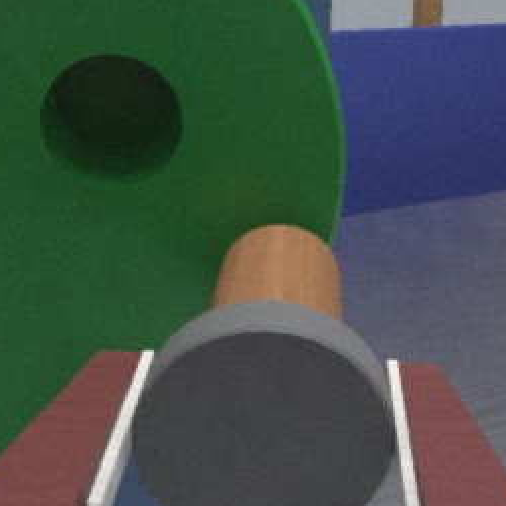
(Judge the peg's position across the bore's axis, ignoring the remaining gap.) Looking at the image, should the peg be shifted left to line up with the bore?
Yes

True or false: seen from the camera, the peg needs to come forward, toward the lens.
True

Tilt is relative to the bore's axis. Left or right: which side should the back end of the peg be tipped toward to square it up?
Right

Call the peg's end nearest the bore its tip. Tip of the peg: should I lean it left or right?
Left.

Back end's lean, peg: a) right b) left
b
